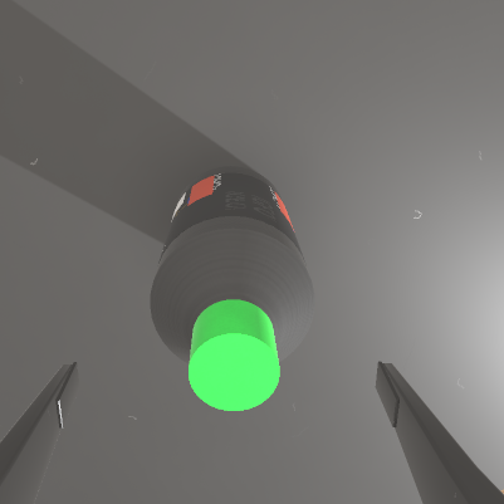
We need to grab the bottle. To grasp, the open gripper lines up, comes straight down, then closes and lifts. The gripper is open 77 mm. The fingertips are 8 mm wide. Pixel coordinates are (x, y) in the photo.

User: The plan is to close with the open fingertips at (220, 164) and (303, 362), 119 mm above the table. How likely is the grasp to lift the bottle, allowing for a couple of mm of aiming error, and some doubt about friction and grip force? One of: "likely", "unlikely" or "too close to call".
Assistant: unlikely
